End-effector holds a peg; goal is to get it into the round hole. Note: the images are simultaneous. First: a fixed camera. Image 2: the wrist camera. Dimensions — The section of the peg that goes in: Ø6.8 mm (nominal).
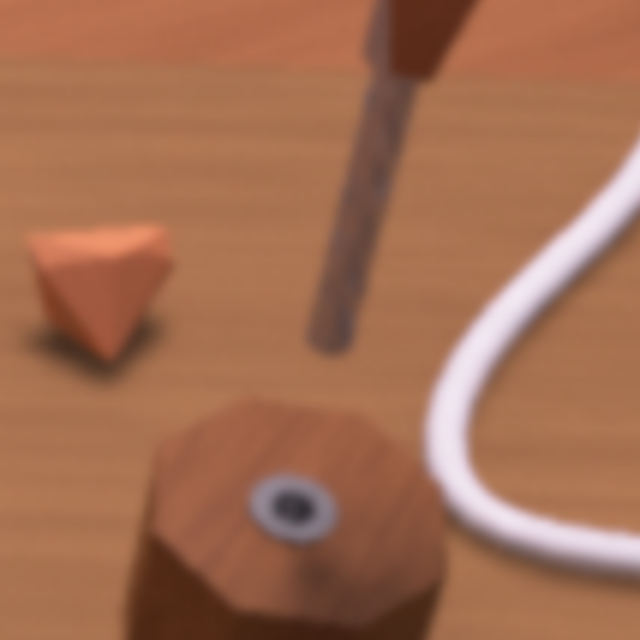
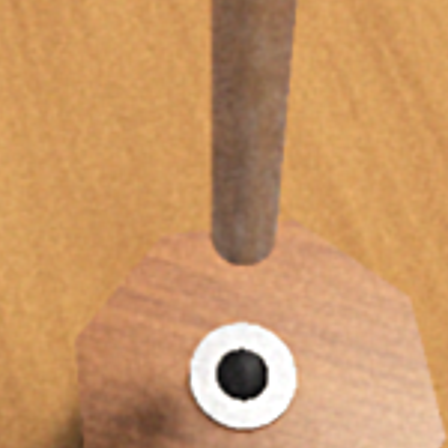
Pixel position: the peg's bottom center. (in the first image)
(328, 340)
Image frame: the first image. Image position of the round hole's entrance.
(293, 507)
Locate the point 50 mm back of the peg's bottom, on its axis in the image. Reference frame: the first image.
(392, 91)
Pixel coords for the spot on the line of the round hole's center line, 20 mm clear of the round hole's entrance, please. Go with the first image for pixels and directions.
(317, 416)
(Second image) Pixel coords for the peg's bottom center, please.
(243, 235)
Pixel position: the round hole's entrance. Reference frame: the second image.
(242, 374)
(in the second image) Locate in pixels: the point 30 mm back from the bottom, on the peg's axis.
(249, 80)
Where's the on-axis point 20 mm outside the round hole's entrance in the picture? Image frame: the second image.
(249, 311)
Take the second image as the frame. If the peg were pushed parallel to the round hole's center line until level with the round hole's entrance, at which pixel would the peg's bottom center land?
(231, 365)
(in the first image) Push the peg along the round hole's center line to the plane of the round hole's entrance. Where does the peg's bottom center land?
(285, 512)
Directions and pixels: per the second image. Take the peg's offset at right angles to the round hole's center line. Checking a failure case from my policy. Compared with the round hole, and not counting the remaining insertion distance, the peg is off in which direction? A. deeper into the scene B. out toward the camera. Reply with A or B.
A
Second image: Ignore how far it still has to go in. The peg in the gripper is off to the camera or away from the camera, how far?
Away from the camera, 1.0 mm.
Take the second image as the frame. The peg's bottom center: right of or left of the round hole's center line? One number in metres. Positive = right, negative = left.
-0.0014
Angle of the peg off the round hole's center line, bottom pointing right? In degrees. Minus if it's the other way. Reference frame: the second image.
1
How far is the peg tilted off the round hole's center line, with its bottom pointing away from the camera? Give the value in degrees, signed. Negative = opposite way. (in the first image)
1
